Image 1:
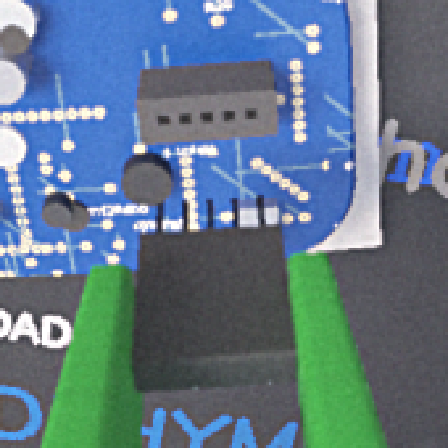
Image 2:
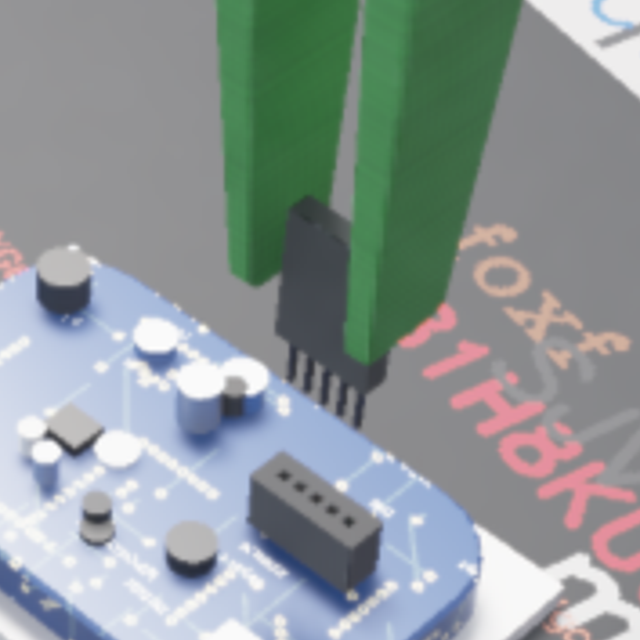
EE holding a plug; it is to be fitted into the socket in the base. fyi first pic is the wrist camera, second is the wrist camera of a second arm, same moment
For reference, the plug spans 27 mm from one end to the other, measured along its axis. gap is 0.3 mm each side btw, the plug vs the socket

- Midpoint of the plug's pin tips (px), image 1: x=210, y=202
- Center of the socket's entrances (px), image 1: x=207, y=118
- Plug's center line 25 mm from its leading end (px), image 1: x=215, y=360
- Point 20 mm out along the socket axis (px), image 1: x=208, y=214
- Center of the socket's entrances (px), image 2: x=316, y=498
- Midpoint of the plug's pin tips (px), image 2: x=323, y=403
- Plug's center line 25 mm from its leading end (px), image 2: x=343, y=243
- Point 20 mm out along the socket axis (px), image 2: x=328, y=380
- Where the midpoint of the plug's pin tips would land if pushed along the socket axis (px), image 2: x=313, y=501
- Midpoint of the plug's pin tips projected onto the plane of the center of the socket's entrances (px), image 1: x=209, y=123

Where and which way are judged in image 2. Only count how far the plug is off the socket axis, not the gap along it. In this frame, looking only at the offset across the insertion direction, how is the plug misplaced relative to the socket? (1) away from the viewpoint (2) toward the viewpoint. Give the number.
2

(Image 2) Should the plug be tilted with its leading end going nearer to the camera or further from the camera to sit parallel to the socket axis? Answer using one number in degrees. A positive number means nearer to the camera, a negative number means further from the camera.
-0.4

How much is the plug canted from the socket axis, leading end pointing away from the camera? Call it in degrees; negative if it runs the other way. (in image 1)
0.9
